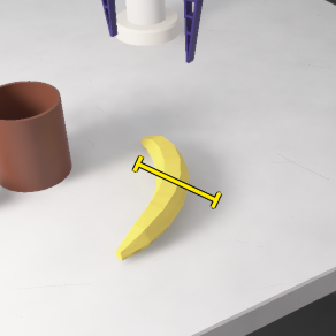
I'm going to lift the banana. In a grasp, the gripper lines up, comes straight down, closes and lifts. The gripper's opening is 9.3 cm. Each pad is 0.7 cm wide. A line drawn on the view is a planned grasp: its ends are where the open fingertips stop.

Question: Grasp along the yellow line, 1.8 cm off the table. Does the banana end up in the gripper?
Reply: No
